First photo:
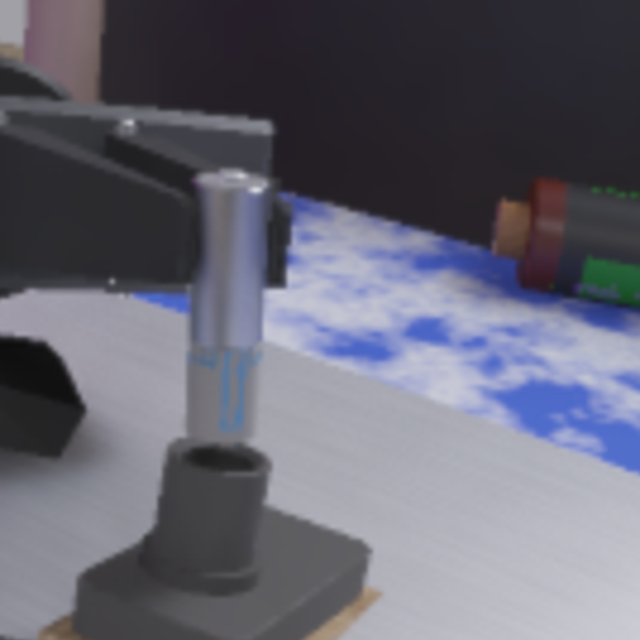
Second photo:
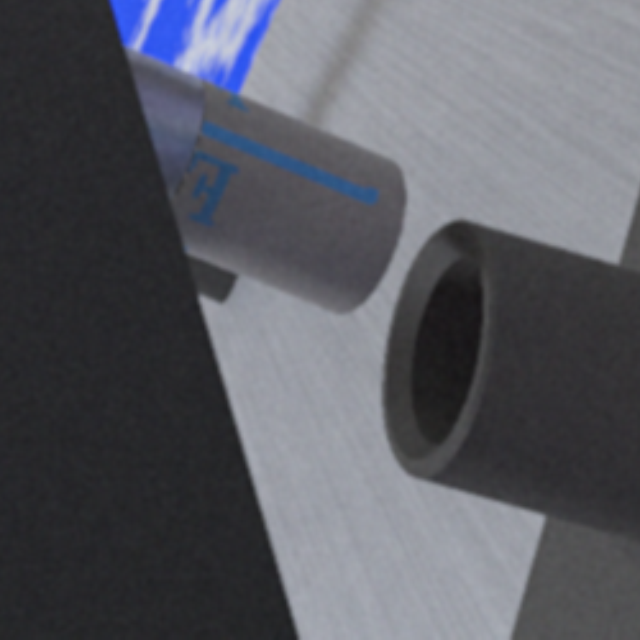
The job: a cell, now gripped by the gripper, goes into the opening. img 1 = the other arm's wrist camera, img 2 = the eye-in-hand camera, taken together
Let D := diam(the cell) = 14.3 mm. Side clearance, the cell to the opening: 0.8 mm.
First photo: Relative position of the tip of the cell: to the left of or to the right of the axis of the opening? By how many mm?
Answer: Left, 0.5 mm
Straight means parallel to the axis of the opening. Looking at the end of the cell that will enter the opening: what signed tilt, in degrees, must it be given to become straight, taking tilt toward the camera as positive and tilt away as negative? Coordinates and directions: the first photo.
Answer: 4°
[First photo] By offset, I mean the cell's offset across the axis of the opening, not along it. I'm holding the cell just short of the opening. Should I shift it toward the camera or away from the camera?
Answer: I should shift it away from the camera.
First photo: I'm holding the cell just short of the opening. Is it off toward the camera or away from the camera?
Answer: It's off toward the camera.
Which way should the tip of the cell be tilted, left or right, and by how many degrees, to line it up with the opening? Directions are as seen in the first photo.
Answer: Left, 6 degrees
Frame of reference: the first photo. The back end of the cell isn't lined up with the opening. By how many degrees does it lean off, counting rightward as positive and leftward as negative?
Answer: -6°
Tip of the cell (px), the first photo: (220, 431)
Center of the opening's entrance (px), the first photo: (219, 454)
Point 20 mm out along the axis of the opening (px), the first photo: (235, 359)
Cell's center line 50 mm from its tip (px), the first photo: (231, 179)
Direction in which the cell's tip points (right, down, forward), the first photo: [0.00, 0.90, 0.44]
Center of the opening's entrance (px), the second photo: (432, 343)
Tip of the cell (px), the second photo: (365, 237)
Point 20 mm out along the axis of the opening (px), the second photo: (210, 279)
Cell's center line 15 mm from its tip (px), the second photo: (211, 172)
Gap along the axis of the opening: 7.2 mm
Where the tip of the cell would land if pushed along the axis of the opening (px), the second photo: (443, 259)
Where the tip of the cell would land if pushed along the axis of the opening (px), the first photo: (215, 465)
